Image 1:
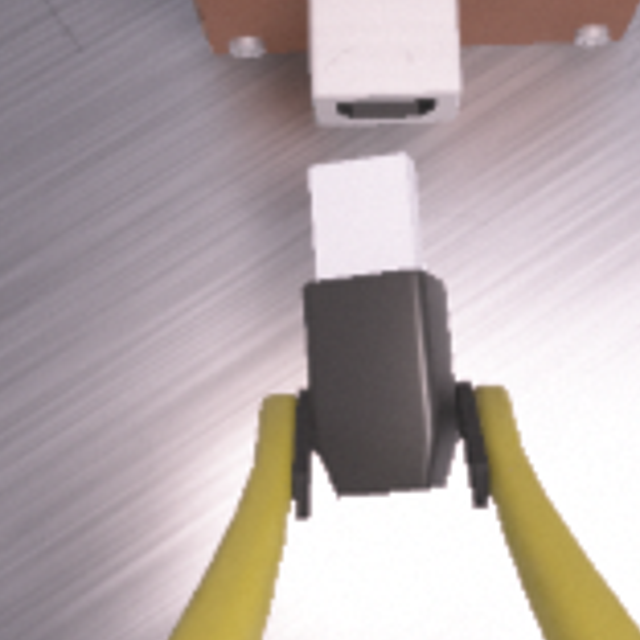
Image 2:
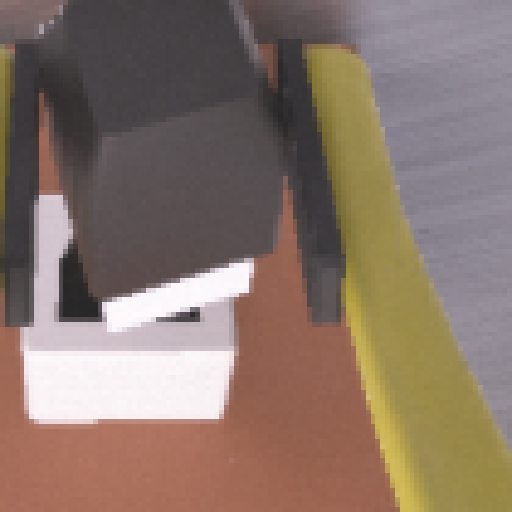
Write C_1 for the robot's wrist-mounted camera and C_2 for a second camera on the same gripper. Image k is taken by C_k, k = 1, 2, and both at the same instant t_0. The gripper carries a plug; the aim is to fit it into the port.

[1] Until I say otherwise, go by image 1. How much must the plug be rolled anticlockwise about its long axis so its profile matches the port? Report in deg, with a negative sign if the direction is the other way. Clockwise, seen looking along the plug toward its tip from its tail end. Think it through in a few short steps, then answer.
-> Across its tip, its midline runs from (318, 172) to (412, 158)
Matched to the port, that would run from (316, 169) to (414, 161)
So it's rolled about 15° anticlockwise
=> -15

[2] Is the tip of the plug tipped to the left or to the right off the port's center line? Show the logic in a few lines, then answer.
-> Tip at (365, 165)
30 mm back along its center line: (385, 409)
If it were straight, that would be at (374, 409)
The difference has a component of 11.3 px to the right
At about 8.38 px/mm, that's 11.3 / 8.38 = 1.3 mm
Its tail end leans asin(1.3 / 30) = 2° that way, so its tip points to the left
=> Left

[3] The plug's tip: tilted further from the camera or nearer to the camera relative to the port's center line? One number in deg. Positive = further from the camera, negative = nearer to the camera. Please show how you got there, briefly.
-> If it were straight, the plug would be seen about 77° from end-on
It's seen about 77° from end-on
Its tail end leans 77 - 77 = 0°
=> 0

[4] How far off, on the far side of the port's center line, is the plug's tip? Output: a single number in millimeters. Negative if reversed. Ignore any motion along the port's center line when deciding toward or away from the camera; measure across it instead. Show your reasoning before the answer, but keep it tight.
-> Image 1: tip at (365, 165), port at (386, 109)
Image 2: tip at (165, 265), port at (128, 272)
Let g be the gap along the axis, d the offset away from image 1's camera, and s the offset to the right in image 1
s ≈ -2.9 mm
In image 1 it looks 6.9 mm out along the axis: 0.96 g + 0.27 d = 6.9
In image 2 it looks 0.8 mm out along the axis: 0.34 g + 0.94 d - 0.08 s = 0.8
Solving: g = 7.8 mm, d = -2.2 mm
=> -2.2
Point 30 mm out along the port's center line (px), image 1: (396, 345)
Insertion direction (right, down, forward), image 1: [-0.05, -0.96, 0.27]
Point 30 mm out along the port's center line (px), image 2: (135, 129)
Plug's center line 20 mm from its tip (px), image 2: (162, 168)
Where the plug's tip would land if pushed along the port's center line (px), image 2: (162, 297)
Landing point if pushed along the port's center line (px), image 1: (363, 105)
